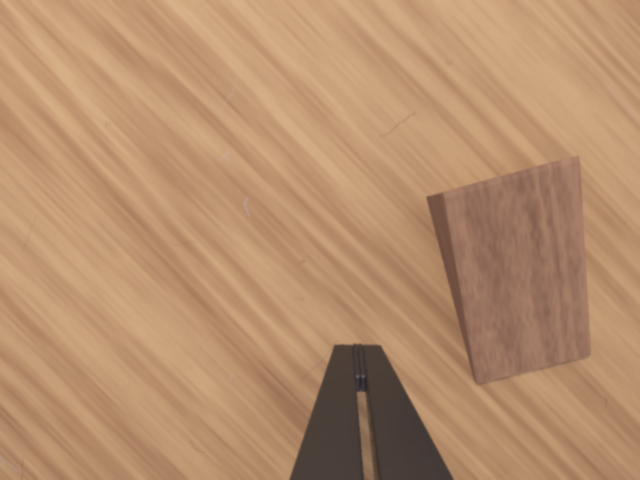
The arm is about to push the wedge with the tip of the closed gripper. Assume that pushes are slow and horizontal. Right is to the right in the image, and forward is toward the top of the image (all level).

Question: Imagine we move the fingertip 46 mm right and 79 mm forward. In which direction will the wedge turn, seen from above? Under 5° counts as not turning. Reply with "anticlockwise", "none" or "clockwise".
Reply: clockwise
